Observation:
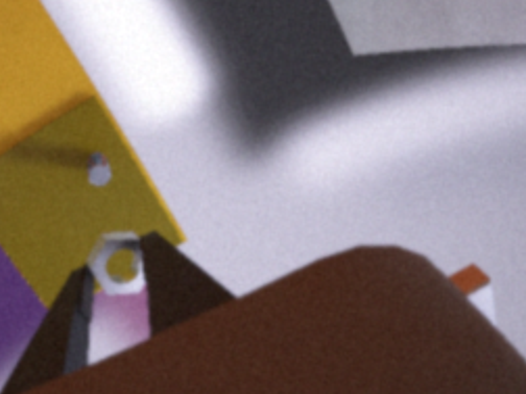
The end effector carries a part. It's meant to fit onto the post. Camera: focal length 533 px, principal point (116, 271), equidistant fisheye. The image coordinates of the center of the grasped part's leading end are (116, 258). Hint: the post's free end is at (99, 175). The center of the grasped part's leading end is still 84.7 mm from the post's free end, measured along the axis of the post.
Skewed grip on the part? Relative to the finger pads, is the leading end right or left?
Left
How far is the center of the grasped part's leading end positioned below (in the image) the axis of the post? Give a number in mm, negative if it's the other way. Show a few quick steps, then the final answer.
Leading end at (116, 258), post at (99, 175)
Gap along the axis ≈ 84.7 mm
Pushed straight on, it lands at (103, 184)
Its miss has a component of 8.9 px down in the image
Scale that way ≈ 2.17 px/mm
Offset = 8.9 / 2.17 = 4.1 mm
Answer: 4.1
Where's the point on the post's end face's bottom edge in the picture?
(99, 185)
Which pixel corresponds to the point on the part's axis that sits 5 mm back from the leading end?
(120, 263)
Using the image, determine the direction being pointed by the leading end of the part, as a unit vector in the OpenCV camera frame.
[-0.22, -0.29, 0.93]
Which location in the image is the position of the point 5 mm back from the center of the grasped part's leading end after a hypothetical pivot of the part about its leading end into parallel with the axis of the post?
(118, 265)
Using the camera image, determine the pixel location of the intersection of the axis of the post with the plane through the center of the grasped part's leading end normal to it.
(111, 246)
